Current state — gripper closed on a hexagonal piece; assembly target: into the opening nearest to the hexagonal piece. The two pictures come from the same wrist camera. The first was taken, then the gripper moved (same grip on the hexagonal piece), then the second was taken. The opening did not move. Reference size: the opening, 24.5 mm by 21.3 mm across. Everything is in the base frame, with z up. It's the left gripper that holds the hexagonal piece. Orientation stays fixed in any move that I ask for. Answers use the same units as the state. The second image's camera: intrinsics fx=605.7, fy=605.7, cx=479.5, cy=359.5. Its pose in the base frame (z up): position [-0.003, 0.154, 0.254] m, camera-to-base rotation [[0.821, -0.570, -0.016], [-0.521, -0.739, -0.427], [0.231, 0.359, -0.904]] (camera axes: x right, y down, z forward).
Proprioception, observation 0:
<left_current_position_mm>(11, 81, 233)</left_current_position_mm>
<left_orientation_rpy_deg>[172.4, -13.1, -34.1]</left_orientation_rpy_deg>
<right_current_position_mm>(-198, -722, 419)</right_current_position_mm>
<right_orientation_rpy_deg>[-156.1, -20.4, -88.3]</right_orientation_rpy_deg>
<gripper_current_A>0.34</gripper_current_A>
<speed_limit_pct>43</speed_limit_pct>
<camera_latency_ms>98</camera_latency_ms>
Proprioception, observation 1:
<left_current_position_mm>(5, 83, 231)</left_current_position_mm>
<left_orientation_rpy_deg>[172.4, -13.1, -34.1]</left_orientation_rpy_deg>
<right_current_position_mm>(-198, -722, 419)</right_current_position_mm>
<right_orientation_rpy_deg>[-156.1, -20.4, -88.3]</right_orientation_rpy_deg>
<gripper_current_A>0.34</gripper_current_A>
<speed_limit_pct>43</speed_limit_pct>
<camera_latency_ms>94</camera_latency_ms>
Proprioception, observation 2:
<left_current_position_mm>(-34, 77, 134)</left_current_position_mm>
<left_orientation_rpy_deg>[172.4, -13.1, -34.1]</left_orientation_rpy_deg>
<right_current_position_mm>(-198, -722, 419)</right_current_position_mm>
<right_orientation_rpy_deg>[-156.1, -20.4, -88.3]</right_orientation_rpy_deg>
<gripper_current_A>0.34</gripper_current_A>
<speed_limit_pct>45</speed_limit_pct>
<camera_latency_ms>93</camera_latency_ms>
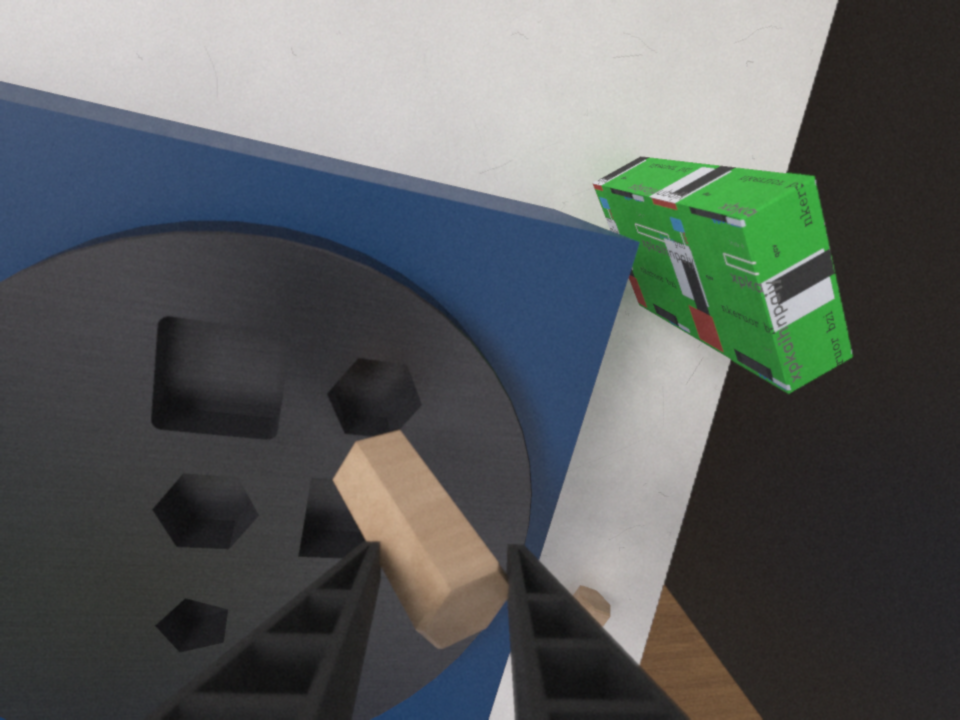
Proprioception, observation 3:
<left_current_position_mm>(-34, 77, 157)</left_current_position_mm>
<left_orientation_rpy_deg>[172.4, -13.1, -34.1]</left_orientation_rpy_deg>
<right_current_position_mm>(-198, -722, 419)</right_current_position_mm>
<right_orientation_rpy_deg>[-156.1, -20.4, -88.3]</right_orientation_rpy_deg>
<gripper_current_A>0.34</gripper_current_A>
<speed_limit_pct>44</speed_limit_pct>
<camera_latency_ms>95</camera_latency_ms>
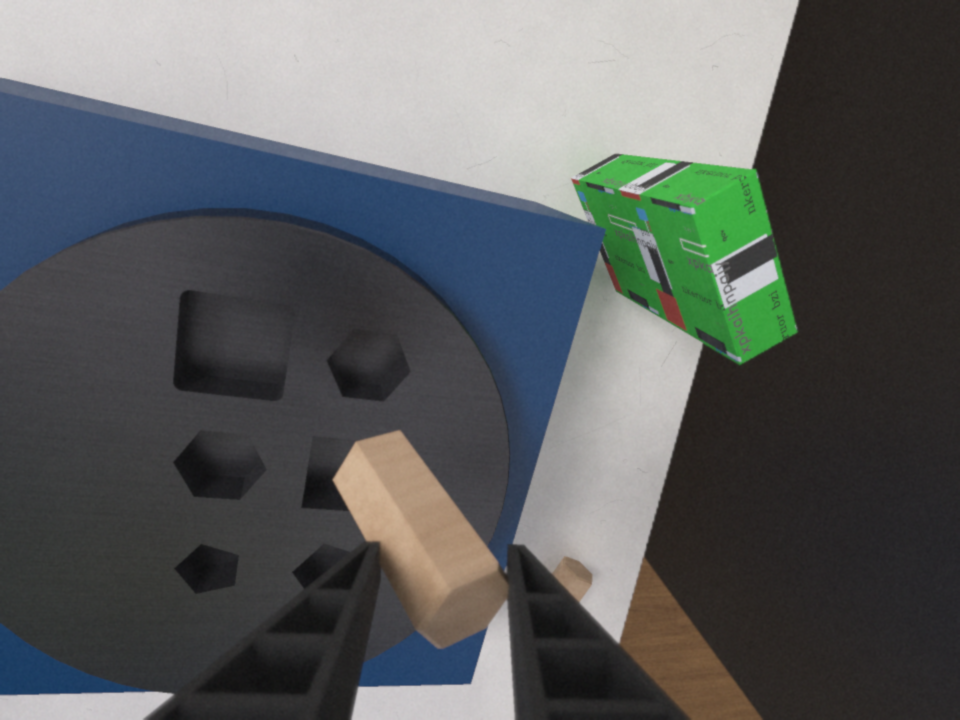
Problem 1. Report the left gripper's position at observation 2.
(-34, 77, 134)
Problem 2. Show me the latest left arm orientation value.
[172.4, -13.1, -34.1]
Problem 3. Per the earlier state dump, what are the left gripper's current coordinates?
(-34, 77, 157)
